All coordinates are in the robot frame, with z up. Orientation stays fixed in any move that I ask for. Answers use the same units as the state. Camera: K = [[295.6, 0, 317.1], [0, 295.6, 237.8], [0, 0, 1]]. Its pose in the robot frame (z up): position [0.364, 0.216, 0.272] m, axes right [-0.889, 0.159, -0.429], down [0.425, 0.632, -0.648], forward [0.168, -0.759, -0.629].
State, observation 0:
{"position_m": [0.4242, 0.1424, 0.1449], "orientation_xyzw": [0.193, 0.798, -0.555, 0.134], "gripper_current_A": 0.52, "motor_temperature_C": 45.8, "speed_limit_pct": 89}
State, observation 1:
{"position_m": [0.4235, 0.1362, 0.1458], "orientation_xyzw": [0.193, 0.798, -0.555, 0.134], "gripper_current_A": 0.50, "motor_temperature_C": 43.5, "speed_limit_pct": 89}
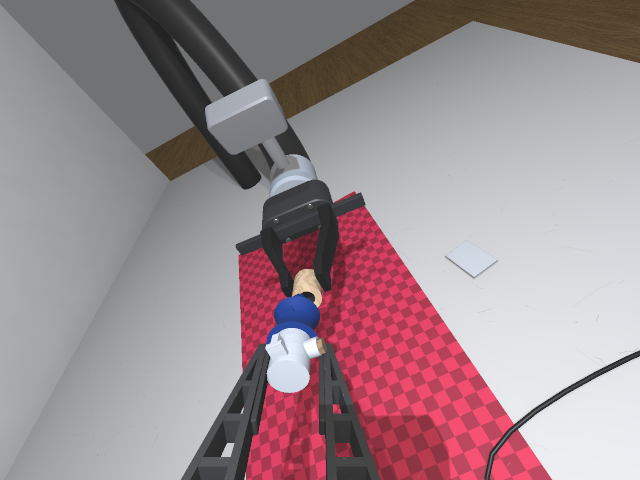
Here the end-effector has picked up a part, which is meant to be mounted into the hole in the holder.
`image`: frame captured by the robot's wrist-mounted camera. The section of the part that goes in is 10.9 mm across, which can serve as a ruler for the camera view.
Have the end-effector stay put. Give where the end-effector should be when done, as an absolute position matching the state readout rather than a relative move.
[0.4235, 0.1362, 0.1458]
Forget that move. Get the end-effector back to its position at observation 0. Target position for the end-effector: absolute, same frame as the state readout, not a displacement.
[0.4242, 0.1424, 0.1449]
